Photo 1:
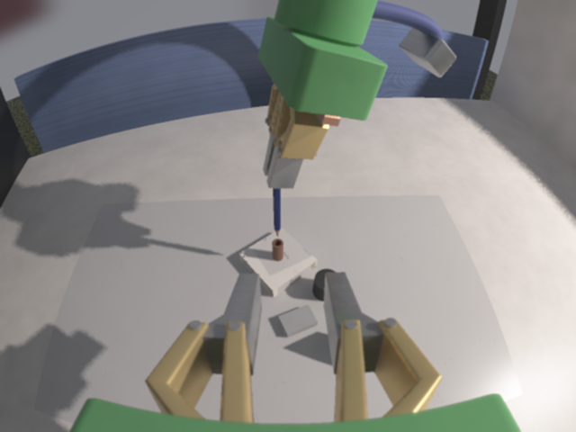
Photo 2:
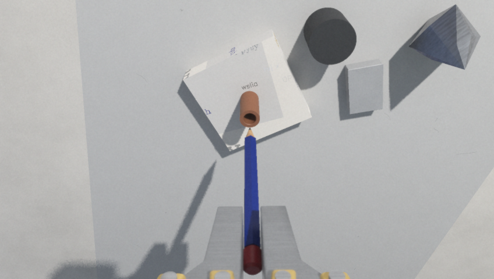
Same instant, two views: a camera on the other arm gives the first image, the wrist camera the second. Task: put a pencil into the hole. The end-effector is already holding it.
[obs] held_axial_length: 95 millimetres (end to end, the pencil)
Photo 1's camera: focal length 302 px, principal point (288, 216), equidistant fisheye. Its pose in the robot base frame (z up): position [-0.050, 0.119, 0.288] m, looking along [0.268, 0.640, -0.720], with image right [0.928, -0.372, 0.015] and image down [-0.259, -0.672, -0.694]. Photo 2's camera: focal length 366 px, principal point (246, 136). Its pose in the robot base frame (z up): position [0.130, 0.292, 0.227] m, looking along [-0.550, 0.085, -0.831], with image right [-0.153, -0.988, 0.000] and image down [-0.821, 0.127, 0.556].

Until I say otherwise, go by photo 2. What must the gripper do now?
It's lined up and straight, so slide it straight in.
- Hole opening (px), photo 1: (277, 242)
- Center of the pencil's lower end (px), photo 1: (277, 236)
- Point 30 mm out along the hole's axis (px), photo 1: (277, 223)
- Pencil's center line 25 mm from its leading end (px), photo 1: (277, 220)
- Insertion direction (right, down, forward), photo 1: [-0.01, 0.69, 0.72]
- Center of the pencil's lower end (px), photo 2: (249, 128)
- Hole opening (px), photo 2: (249, 119)
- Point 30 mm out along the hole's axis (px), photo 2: (250, 148)
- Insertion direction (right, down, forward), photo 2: [0.00, -0.56, 0.83]
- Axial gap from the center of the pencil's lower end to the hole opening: 10 mm
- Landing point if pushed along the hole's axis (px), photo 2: (249, 118)
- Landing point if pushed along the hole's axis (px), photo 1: (277, 242)
